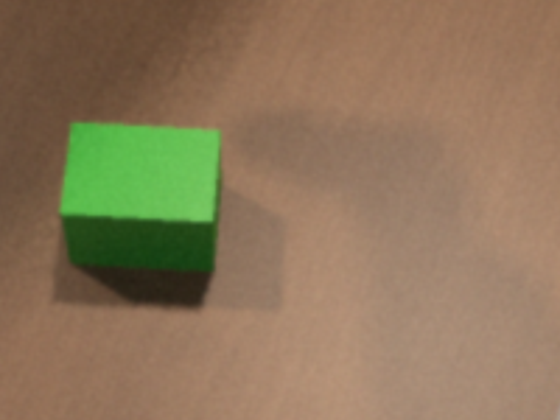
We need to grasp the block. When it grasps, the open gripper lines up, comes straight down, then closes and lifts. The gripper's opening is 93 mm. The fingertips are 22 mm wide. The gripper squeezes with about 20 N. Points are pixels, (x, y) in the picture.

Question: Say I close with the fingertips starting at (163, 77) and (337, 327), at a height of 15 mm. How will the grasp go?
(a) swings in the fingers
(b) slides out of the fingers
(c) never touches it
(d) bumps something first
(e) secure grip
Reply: b
